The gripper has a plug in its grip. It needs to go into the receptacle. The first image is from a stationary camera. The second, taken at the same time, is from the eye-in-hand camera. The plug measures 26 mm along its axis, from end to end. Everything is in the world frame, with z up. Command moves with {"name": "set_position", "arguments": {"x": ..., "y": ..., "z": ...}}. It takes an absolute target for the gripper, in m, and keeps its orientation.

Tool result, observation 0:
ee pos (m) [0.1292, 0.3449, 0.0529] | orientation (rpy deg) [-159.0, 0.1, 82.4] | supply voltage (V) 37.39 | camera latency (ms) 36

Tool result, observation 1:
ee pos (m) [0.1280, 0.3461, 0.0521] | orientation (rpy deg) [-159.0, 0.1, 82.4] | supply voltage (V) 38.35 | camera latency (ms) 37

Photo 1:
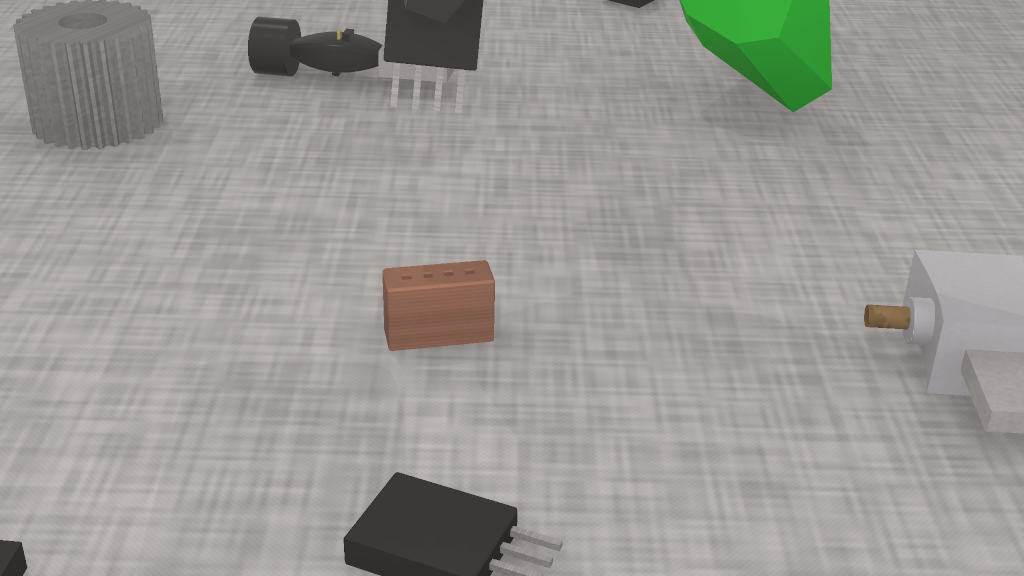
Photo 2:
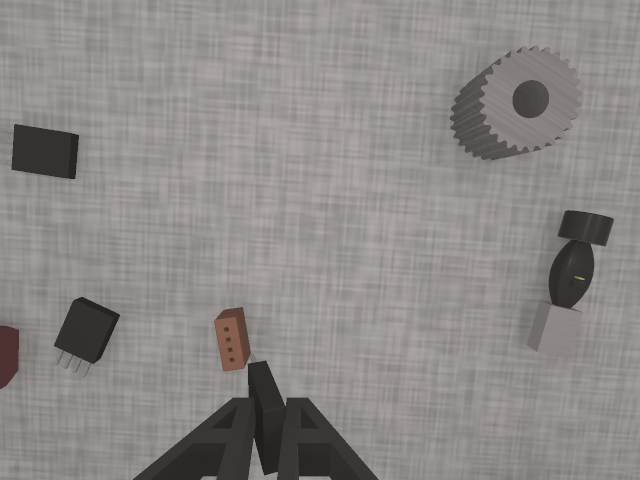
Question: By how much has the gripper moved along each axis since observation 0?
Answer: [-0.0012, 0.0012, -0.0008]
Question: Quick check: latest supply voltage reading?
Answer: 38.35 V
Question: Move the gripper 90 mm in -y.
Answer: {"name": "set_position", "arguments": {"x": 0.1280, "y": 0.2561, "z": 0.0521}}
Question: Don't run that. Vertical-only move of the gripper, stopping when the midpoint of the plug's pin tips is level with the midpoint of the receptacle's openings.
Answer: {"name": "set_position", "arguments": {"x": 0.1280, "y": 0.3461, "z": 0.0281}}
